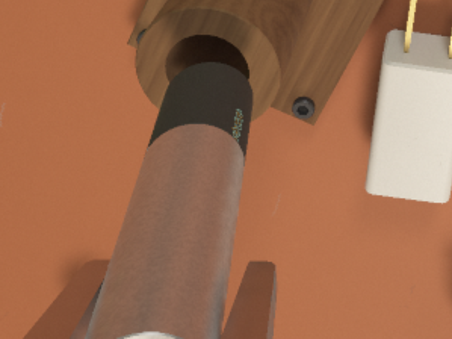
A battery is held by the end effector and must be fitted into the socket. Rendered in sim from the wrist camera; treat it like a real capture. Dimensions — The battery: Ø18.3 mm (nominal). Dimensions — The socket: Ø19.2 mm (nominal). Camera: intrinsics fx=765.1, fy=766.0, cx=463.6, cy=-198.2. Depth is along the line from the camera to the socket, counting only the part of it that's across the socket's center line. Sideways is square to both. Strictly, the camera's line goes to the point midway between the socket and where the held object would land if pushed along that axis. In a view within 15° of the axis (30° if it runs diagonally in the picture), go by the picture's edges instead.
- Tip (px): (209, 99)
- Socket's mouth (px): (207, 71)
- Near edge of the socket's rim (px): (223, 39)
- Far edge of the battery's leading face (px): (191, 135)
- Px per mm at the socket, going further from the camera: 3.7
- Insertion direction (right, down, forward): [0.02, -0.29, 0.96]
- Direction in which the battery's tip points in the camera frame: [-0.18, -0.22, 0.96]
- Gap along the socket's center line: 11.2 mm
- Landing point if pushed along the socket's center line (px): (225, 67)
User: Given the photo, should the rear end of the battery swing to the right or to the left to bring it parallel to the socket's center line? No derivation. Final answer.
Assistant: Left
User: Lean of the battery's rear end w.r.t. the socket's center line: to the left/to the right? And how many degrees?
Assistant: Right, 8.3°
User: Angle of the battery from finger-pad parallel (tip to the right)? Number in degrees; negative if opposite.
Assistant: -11.4
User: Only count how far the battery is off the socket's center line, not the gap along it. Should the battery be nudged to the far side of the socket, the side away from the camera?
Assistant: Yes
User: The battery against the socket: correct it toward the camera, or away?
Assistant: away
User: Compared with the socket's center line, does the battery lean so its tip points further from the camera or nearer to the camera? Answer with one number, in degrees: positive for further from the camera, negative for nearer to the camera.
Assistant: 8.7
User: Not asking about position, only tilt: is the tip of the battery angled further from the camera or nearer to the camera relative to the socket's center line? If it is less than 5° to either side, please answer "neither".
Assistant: Further
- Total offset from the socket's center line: 4.5 mm
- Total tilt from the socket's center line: 12.0°
